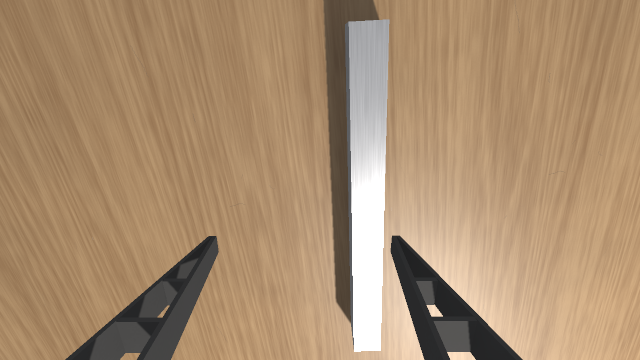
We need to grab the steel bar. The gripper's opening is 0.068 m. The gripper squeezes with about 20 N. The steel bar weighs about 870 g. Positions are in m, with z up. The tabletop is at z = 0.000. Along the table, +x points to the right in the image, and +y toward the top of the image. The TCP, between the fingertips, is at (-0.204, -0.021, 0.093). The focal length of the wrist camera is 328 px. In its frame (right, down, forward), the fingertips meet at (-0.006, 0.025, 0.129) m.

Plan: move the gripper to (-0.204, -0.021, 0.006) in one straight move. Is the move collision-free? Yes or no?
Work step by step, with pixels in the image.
Path of the gripper's tip: (304, 243) to (310, 167)
Height above the table: 0.093 m to 0.006 m
After 0.067 m, a finger hits the steel bar at (367, 184).
Answer: No

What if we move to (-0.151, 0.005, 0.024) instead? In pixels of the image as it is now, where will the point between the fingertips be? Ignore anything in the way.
(405, 134)

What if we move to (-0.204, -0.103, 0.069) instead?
(308, 345)

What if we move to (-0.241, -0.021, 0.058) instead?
(231, 203)
